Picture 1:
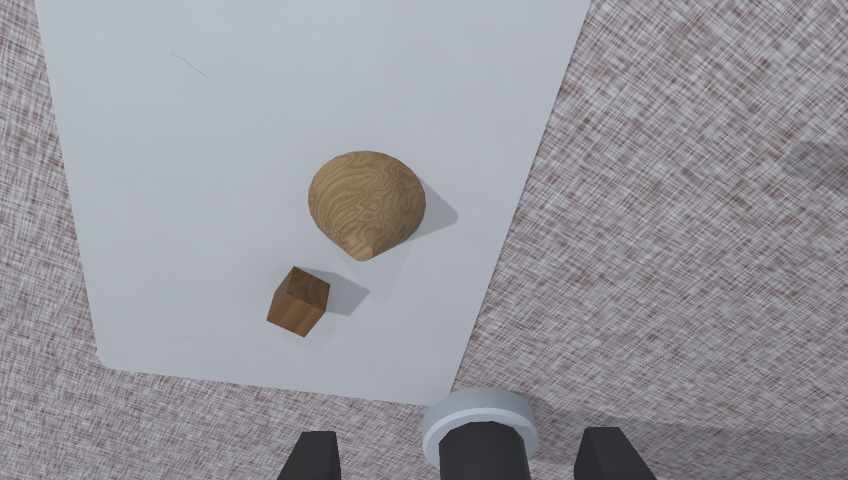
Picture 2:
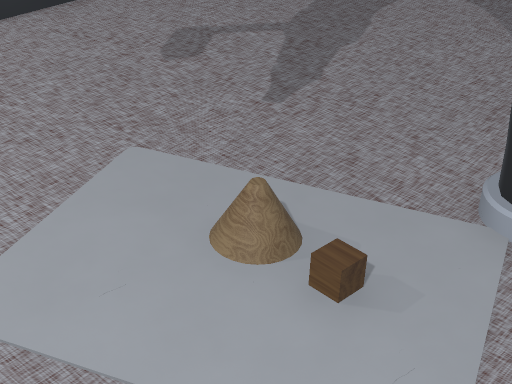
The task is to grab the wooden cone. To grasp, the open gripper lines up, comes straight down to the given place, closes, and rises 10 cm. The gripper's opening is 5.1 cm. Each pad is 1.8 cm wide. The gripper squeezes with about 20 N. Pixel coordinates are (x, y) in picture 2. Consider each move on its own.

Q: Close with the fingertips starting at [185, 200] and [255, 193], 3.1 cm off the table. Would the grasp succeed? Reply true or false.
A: false

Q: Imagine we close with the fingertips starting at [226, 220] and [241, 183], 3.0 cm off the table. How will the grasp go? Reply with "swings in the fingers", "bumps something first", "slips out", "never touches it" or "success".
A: slips out
